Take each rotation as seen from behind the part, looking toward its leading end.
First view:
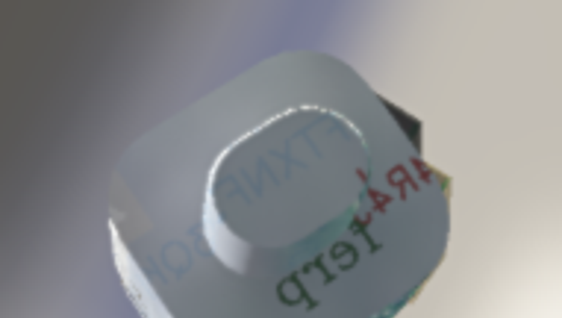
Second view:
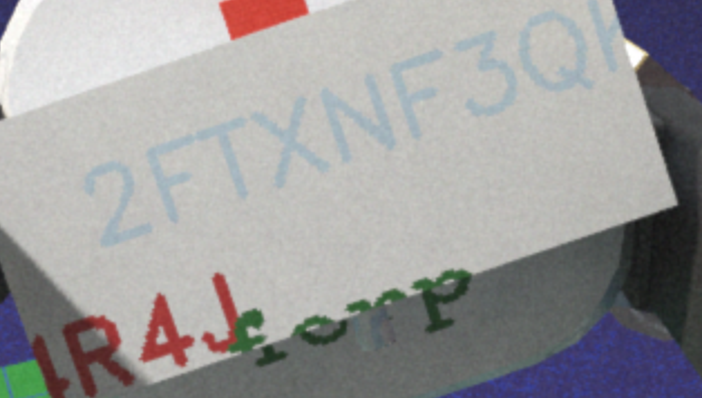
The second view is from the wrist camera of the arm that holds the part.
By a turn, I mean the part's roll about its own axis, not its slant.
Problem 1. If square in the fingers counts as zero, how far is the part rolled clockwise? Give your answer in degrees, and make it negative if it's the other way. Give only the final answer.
-19.7
